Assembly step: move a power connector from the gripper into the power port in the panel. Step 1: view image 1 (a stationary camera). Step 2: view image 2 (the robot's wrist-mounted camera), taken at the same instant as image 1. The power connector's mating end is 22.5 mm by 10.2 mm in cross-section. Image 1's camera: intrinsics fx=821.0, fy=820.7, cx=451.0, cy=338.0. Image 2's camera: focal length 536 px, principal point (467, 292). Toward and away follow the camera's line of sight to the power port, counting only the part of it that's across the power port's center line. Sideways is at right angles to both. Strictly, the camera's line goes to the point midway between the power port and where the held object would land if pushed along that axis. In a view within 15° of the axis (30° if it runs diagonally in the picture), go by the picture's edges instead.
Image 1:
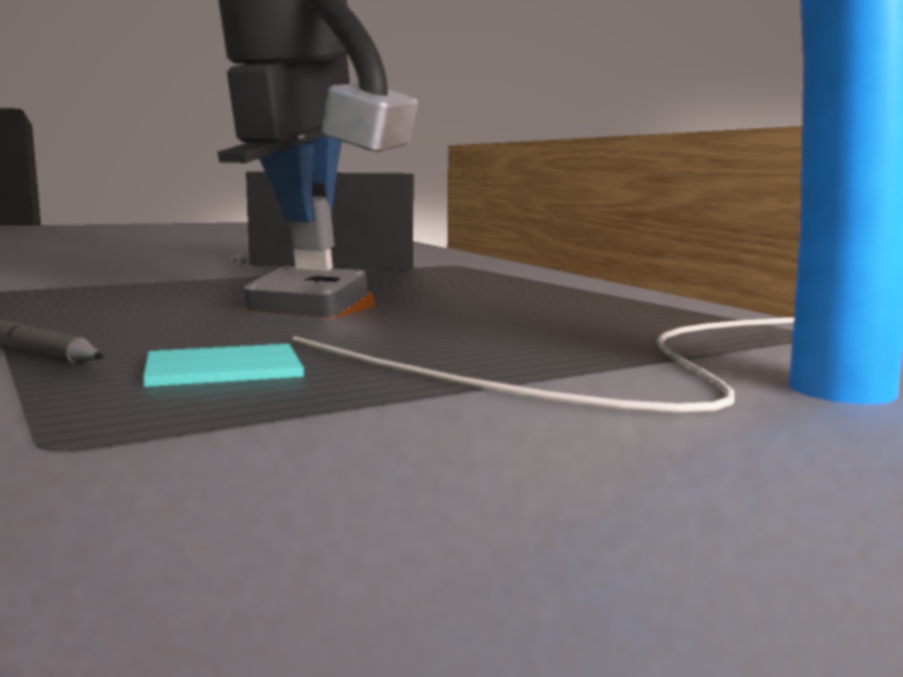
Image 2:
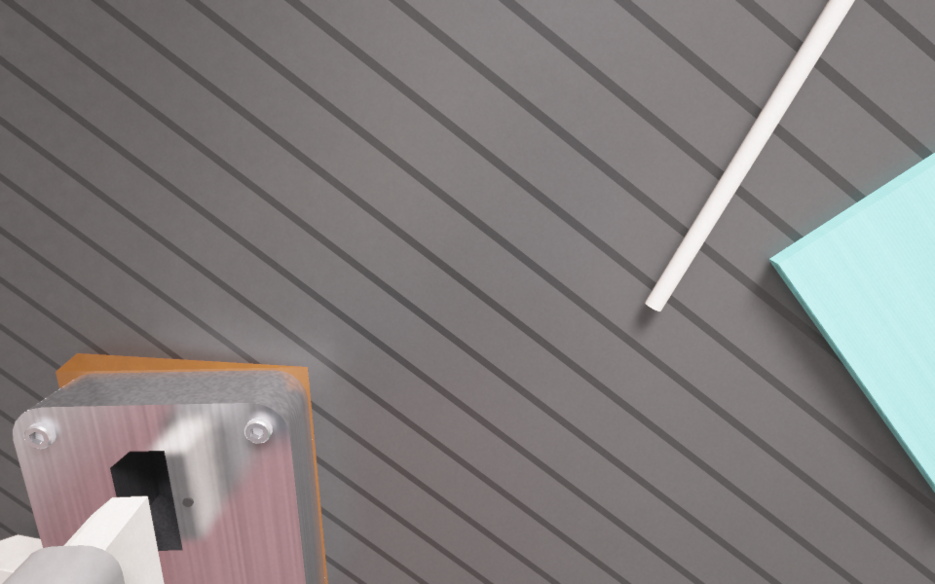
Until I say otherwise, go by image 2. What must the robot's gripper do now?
Move the power connector 2.9 mm to the left and 3.4 mm toward the viewer. Then push it straight in.
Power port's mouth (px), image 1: (323, 278)
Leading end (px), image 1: (315, 267)
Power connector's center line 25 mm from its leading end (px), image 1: (311, 228)
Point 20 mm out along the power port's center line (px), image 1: (319, 247)
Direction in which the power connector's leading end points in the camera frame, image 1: [0.05, 0.92, 0.39]
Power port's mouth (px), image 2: (145, 502)
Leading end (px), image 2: (129, 549)
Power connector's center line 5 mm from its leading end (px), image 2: (114, 570)
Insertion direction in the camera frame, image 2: [-0.04, -0.28, 0.96]
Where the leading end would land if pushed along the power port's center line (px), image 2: (150, 521)
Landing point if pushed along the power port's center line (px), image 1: (317, 278)
